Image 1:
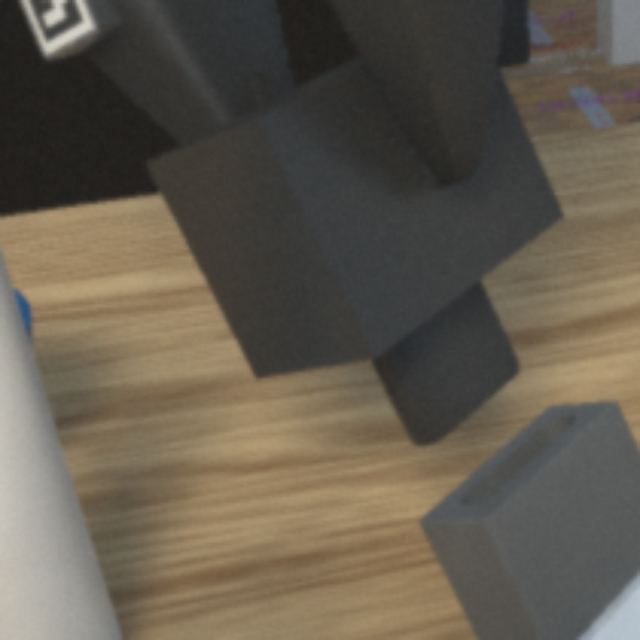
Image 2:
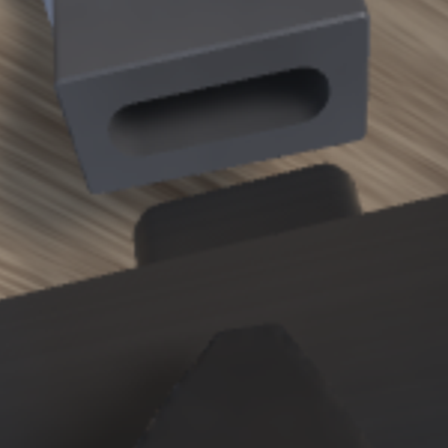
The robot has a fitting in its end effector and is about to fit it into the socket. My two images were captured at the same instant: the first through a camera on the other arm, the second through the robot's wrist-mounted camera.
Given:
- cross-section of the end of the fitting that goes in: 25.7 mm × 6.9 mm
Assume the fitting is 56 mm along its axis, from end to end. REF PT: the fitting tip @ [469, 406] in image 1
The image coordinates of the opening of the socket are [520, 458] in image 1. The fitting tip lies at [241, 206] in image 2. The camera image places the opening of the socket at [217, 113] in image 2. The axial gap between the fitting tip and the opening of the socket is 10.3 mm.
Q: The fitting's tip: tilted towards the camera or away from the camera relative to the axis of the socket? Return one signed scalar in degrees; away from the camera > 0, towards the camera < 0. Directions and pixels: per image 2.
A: 0
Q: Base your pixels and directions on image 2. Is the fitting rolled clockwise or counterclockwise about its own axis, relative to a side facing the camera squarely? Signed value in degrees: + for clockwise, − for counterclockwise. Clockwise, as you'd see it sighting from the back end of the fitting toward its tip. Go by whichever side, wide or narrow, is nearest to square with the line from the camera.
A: -1
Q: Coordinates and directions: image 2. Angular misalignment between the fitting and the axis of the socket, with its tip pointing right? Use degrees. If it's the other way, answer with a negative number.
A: 0
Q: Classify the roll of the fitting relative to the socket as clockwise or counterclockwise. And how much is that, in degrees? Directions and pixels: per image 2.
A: 3° counterclockwise
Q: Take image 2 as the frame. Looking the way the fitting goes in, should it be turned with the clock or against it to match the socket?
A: With it
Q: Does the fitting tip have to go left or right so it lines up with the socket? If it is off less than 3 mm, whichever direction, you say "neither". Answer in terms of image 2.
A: neither
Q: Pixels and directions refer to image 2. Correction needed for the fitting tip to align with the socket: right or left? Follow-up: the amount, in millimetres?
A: 0.8 mm left
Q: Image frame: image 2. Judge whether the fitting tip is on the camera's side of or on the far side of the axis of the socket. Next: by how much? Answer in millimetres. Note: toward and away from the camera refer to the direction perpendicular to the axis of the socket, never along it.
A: 4.9 mm to the far side
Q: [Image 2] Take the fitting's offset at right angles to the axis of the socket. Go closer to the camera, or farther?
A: Closer.
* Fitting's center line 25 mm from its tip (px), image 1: [402, 265]
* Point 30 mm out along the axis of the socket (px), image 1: [440, 289]
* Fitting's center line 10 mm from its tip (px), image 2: [252, 270]
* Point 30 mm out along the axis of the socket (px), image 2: [251, 308]
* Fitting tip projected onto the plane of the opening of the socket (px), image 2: [230, 147]
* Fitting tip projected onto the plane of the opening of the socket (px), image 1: [496, 462]
